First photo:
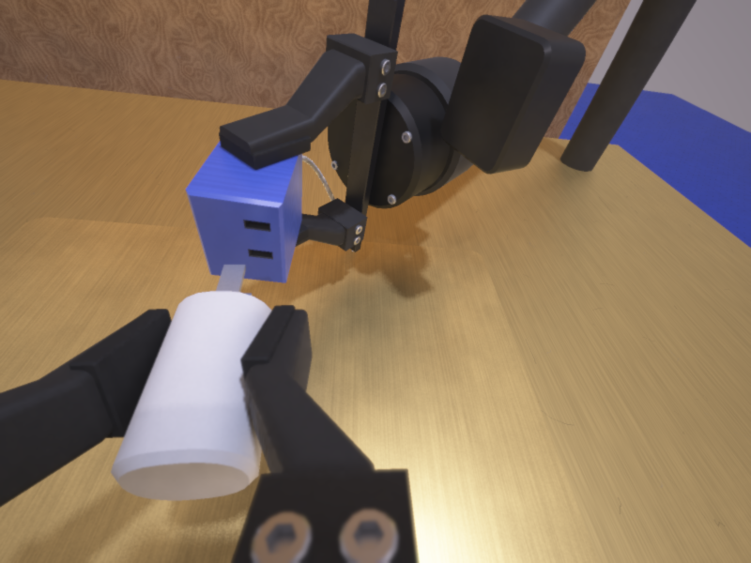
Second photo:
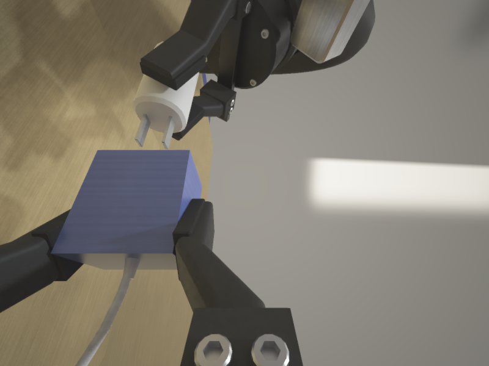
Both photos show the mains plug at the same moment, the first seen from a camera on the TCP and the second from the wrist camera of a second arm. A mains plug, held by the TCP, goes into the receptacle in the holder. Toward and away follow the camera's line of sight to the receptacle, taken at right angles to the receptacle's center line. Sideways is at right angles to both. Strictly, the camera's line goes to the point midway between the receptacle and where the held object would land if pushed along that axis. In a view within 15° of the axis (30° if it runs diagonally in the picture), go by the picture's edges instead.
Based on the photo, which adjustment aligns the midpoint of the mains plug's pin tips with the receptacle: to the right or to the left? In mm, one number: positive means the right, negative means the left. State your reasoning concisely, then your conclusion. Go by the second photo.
Leading end at (151, 144), receptacle at (158, 160)
Gap along the axis ≈ 12.5 mm
Pushed straight in, it lands at (145, 165)
Its miss has a component of 10.9 px to the left
Scale that way ≈ 2.46 px/mm
Offset = 10.9 / 2.46 = 4.4 mm
So: 4.4

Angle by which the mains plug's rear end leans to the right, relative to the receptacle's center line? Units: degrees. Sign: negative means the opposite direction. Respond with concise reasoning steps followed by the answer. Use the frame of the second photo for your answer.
Leading end at (151, 144)
30 mm back along its center line: (166, 98)
If it were straight, that would be at (163, 103)
The difference has a component of 1.2 px to the right
At about 2.03 px/mm, that's 1.2 / 2.03 = 0.6 mm
Its rear end leans asin(0.6 / 30) = 1° that way, so its leading end points to the left
So: 1

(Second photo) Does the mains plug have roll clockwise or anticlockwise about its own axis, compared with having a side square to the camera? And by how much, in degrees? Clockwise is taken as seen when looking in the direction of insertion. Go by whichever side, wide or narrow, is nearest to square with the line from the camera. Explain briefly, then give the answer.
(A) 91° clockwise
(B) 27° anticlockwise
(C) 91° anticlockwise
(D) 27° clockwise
Across its leading end, its midline runs from (136, 143) to (166, 146)
Square to the camera, that would run from (135, 139) to (166, 149)
So it's rolled about 27° clockwise
So: D

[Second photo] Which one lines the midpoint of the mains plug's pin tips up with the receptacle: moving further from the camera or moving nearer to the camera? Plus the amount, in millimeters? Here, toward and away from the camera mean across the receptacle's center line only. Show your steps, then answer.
The second photo: leading end at (151, 144), receptacle at (158, 160)
The first photo: leading end at (239, 280), receptacle at (259, 240)
Let g be the gap along the axis, d the offset away from the second photo's camera, and s the offset to the right in the second photo
s ≈ -4.4 mm
In the second photo it looks 6.4 mm out along the axis: 0.83 g - 0.56 d - 0.01 s = 6.4
In the first photo it looks 14.5 mm out along the axis: 0.69 g + 0.53 d - 0.49 s = 14.5
Solving: g = 12.4 mm, d = 7.1 mm
So: 7.1 mm nearer

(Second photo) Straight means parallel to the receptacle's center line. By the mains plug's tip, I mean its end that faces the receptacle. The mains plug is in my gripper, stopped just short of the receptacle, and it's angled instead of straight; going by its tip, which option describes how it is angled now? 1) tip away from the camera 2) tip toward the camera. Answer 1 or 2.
1

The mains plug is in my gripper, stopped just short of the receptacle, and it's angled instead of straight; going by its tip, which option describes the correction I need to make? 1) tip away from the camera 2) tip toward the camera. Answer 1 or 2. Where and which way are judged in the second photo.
2

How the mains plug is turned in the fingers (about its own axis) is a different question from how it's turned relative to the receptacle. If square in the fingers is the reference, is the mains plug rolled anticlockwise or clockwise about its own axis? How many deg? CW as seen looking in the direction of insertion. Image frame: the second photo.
7° clockwise
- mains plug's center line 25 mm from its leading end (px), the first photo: (223, 342)
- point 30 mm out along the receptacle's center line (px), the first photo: (233, 311)
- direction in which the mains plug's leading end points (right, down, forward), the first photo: [-0.12, -0.69, 0.71]
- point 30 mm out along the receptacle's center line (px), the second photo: (170, 113)
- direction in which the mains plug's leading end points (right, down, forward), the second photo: [-0.08, 0.91, -0.41]
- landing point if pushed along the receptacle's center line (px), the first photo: (248, 254)
